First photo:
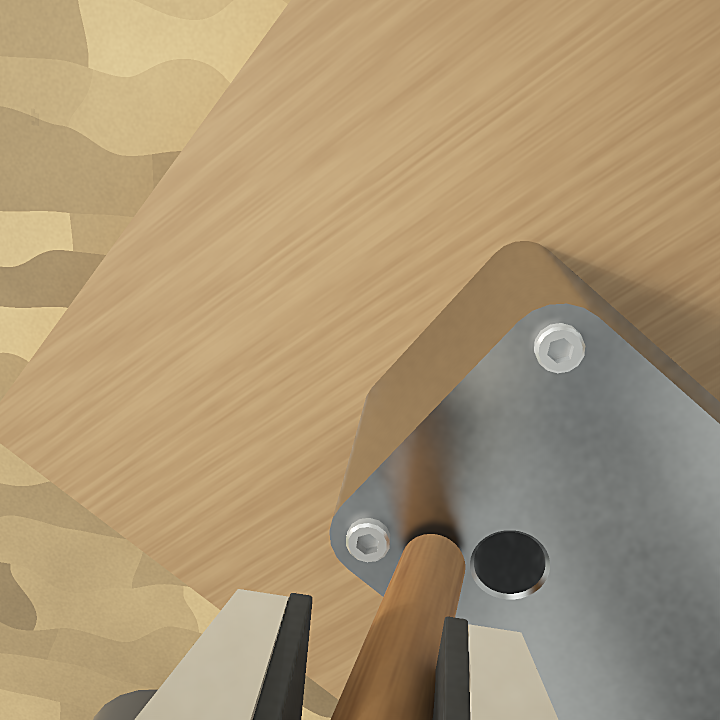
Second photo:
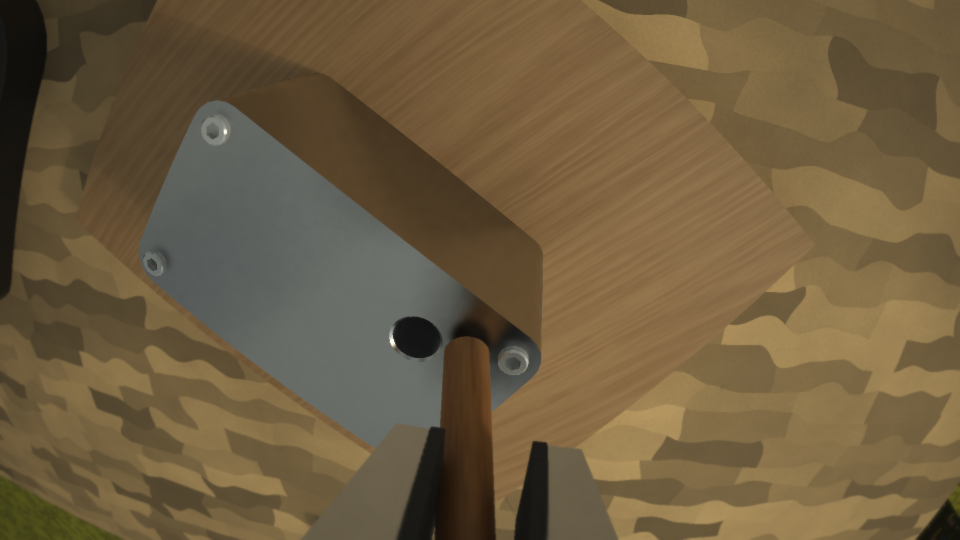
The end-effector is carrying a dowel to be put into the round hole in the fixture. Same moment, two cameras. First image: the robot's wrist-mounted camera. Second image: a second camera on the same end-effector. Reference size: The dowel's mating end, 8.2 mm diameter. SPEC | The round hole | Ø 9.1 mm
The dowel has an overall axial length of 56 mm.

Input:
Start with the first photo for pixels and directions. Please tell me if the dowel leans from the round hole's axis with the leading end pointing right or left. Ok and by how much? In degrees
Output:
6° right
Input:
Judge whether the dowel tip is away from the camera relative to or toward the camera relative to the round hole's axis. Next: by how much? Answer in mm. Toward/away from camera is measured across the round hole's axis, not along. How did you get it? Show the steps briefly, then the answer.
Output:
The first photo: leading end at (432, 564), round hole at (509, 565)
The second photo: leading end at (466, 353), round hole at (415, 339)
Let g be the gap along the axis, d the offset away from the first photo's camera, and s the offset to the right in the first photo
s ≈ -9.7 mm
In the first photo it looks -1.0 mm out along the axis: 0.54 g + 0.84 d + 0.07 s = -1.0
In the second photo it looks -1.0 mm out along the axis: 0.59 g - 0.72 d + 0.37 s = -1.0
Solving: g = 2.2 mm, d = -1.8 mm
=> 1.8 mm toward
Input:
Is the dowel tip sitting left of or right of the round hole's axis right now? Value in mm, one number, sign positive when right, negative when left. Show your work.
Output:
Leading end at (432, 564), round hole at (509, 565)
Gap along the axis ≈ 2.2 mm
Pushed straight in, it lands at (433, 555)
Its miss has a component of 75.9 px left
Scale that way ≈ 7.86 px/mm
Offset = 75.9 / 7.86 = 9.7 mm
=> -9.7
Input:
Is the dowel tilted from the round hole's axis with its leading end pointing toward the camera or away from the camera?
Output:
away
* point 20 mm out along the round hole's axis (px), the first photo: (525, 672)
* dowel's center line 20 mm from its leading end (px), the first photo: (406, 645)
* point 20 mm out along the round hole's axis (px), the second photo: (388, 409)
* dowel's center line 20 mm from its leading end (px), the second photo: (465, 442)
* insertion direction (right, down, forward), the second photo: [0.11, -0.43, 0.89]
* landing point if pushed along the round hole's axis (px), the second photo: (468, 346)
